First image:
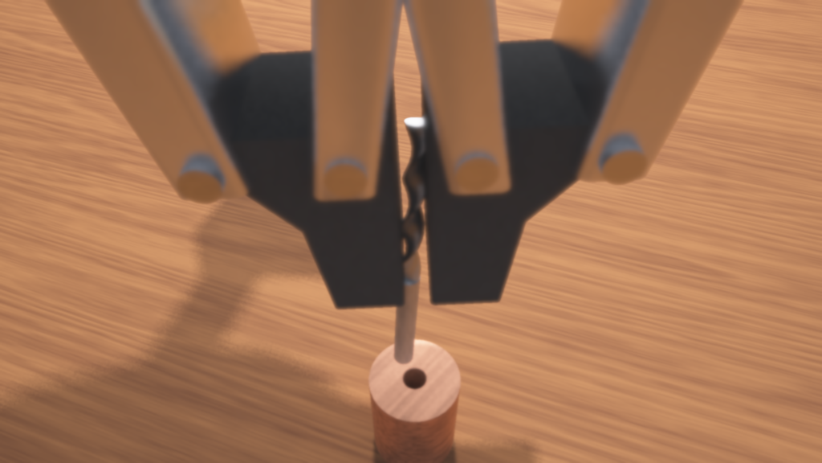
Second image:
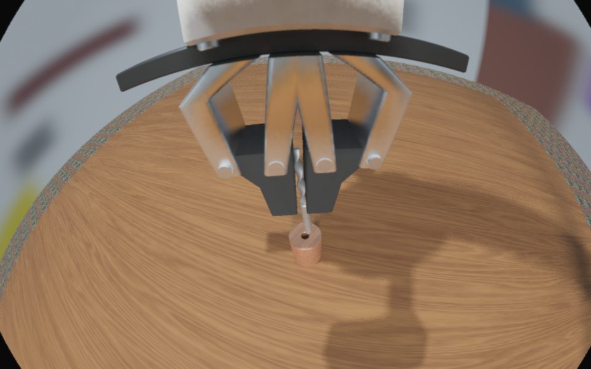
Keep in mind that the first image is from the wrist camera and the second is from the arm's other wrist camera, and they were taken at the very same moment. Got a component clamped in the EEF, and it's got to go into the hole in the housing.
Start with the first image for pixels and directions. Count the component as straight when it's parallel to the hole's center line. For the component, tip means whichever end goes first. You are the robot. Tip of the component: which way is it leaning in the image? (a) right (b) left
b
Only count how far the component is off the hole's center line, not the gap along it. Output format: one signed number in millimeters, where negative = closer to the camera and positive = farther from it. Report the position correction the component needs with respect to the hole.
-1.1
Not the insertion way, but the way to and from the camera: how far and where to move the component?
1.1 mm closer to the camera
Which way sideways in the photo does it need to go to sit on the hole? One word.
right
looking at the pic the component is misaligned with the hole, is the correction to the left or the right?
to the right
